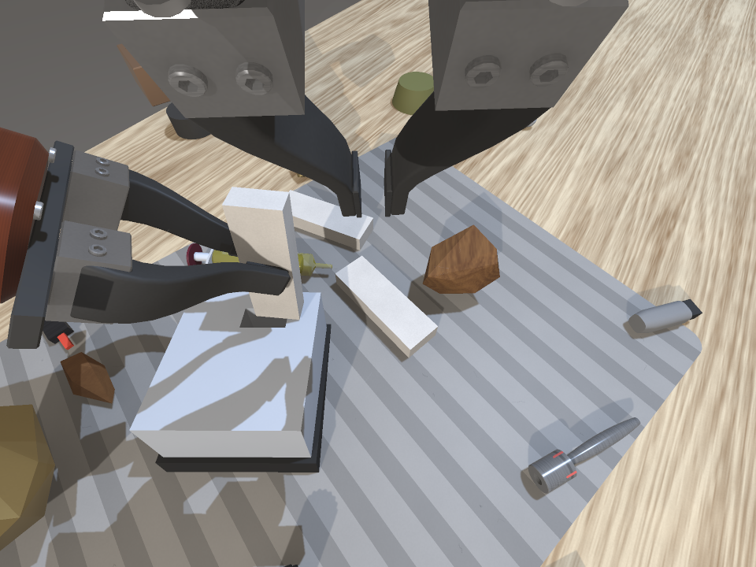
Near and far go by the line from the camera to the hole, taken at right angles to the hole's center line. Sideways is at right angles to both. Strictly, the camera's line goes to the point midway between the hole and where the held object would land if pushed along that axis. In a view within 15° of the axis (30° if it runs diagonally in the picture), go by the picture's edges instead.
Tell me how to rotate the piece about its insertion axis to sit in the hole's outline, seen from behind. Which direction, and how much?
Counterclockwise, 3 degrees
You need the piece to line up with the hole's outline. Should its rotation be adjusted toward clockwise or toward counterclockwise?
It should be adjusted toward counterclockwise.
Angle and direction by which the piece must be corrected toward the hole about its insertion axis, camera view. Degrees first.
3° counterclockwise
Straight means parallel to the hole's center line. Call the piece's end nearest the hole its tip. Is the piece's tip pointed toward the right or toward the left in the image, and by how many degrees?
Toward the left, 3°
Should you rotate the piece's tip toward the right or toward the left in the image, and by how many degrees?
Toward the right, 3°
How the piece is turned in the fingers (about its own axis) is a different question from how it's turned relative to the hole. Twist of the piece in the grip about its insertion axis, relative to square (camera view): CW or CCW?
CW
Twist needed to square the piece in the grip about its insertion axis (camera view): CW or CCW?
CCW
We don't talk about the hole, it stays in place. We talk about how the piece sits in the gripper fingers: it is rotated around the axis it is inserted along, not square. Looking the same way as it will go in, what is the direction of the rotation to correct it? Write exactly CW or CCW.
CCW
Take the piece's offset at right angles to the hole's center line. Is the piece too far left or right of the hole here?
right
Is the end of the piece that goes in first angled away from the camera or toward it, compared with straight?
away
